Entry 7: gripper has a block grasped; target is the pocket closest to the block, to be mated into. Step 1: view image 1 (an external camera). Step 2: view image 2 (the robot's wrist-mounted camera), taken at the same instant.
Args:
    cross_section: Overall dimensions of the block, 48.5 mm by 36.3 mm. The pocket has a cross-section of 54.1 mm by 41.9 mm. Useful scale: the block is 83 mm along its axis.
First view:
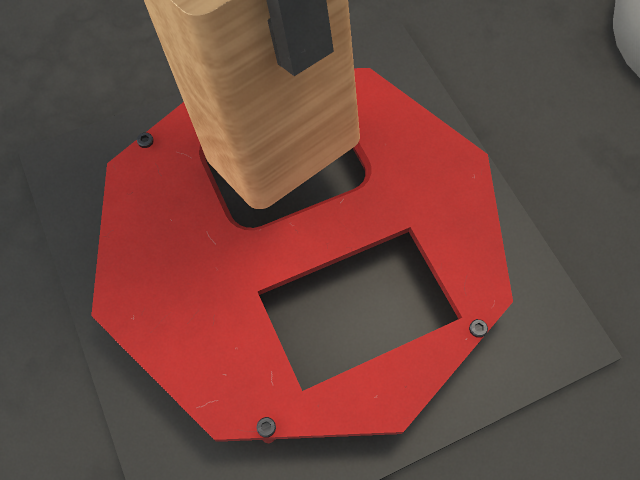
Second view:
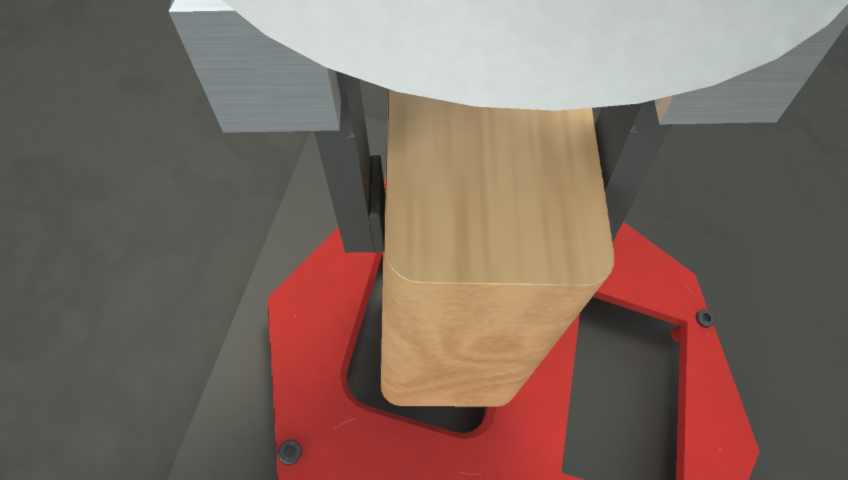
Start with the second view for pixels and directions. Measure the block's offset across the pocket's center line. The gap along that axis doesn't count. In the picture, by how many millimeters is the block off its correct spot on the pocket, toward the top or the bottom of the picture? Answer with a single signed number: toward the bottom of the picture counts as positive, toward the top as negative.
+1.3 mm
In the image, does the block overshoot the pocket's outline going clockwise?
No.
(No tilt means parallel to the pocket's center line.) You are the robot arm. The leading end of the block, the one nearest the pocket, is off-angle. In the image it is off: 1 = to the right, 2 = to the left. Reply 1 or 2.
1
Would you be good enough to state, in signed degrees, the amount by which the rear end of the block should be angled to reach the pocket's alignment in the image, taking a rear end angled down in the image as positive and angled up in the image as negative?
-2°
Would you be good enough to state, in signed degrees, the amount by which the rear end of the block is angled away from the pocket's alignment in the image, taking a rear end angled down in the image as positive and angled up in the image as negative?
+2°
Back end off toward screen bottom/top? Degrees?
Toward screen bottom, 2°
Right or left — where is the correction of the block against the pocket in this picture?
Left
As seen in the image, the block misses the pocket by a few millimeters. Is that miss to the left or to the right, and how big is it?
To the right, 0.7 mm
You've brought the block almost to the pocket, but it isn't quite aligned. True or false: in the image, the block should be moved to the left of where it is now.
True
